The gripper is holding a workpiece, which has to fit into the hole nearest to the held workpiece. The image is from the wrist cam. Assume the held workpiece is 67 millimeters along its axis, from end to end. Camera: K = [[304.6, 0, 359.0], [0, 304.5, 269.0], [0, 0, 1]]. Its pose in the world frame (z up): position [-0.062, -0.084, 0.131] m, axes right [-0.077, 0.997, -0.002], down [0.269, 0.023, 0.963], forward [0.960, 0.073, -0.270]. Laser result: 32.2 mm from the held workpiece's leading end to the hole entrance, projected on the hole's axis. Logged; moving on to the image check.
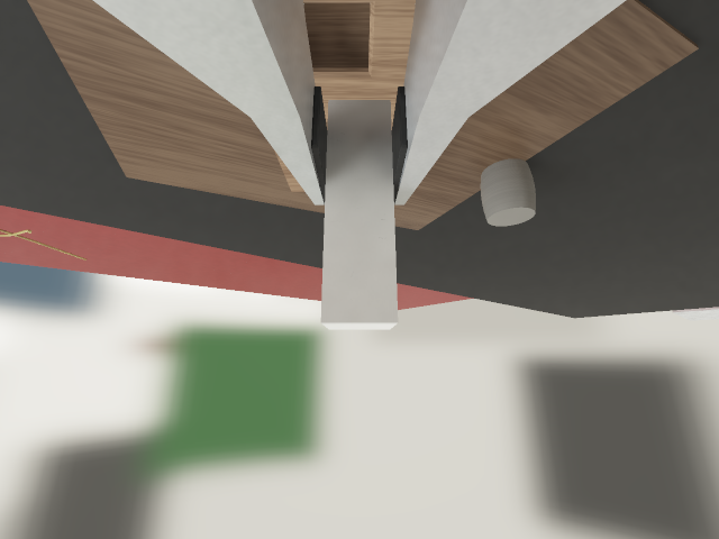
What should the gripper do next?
Shift the workpiece 9 mm left. Then slide it straight in.
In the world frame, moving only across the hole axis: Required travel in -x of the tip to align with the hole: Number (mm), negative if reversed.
1
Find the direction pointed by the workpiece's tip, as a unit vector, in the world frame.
[0.00, 0.00, -1.00]
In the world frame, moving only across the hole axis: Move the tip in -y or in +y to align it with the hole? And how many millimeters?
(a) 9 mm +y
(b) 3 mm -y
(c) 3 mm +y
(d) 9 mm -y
d
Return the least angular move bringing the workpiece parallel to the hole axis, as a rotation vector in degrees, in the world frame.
[0, 0, 0]
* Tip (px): (359, 122)
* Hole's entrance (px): (334, 44)
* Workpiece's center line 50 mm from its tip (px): (359, 266)
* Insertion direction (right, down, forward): [0.00, -0.96, 0.27]
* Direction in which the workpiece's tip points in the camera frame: [0.00, -0.96, 0.27]
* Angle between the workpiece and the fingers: 90°
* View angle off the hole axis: 38°
